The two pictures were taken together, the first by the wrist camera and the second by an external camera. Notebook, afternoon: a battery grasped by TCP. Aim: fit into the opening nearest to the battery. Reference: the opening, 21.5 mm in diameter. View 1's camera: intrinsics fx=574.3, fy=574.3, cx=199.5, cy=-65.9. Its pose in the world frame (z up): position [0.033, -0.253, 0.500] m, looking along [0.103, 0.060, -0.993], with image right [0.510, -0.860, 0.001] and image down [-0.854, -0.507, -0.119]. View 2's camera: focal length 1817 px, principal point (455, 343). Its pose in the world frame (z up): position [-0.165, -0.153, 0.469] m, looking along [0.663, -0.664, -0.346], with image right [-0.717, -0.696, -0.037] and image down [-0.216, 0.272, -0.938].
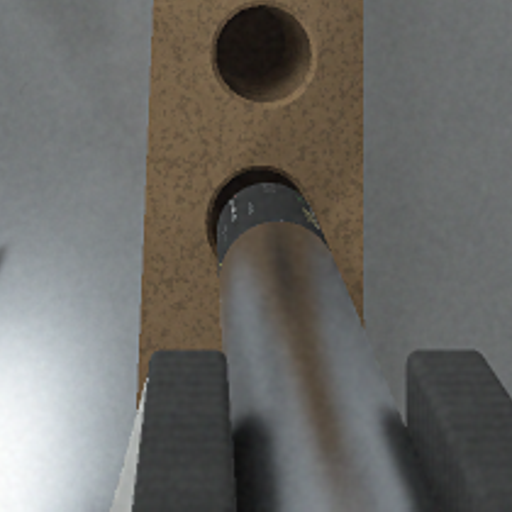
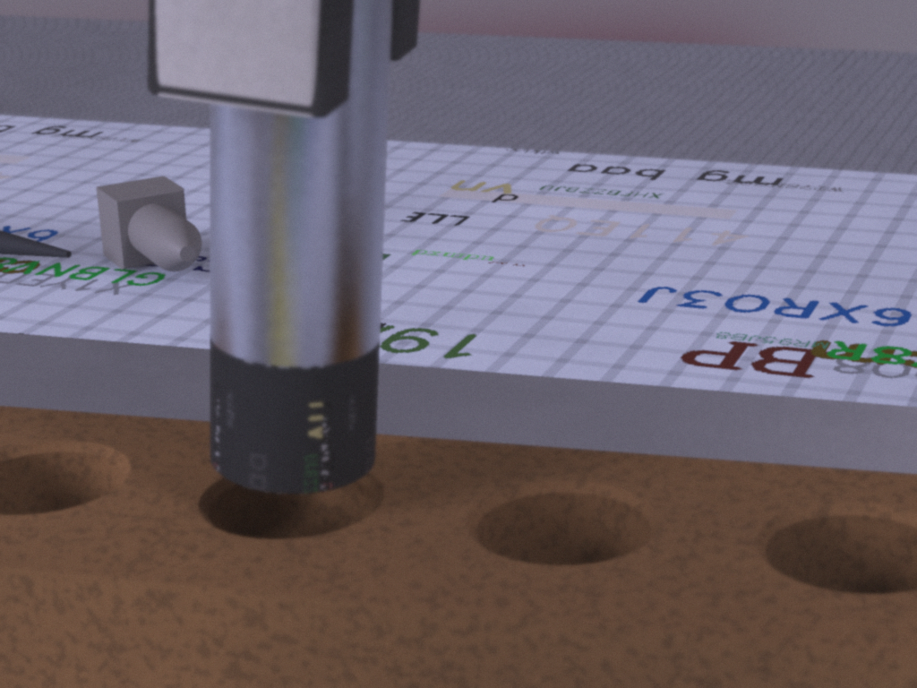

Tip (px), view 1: (267, 233)
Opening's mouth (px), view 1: (261, 223)
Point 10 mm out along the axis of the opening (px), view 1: (266, 242)
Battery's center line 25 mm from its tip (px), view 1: (285, 310)
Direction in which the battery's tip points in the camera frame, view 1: [0.00, 0.03, 1.00]
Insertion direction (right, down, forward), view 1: [0.00, 0.12, 0.99]
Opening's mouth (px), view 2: (291, 497)
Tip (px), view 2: (292, 459)
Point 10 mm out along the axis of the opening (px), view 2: (286, 425)
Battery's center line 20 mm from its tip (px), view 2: (295, 312)
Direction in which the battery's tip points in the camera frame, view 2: [-0.05, 0.93, 0.37]
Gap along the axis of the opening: 5.0 mm
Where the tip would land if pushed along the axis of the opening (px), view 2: (295, 495)
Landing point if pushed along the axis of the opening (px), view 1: (265, 224)

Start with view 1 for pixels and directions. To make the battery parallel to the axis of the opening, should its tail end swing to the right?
Yes

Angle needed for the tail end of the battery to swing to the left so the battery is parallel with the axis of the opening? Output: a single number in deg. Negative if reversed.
-2

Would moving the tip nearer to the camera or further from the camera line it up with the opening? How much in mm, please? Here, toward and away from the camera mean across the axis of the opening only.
0.5 mm nearer

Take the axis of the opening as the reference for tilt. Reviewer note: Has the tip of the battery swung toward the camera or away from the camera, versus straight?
The tip has swung 5° toward the camera.

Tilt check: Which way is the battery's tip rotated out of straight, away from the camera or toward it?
The tip is rotated 5° toward the camera.

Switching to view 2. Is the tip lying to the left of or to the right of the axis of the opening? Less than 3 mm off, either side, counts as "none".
none

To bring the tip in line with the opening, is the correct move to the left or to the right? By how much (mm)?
0.5 mm left

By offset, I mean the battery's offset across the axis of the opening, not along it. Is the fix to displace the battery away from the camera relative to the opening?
No

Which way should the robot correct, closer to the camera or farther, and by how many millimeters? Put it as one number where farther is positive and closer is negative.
-0.7 mm
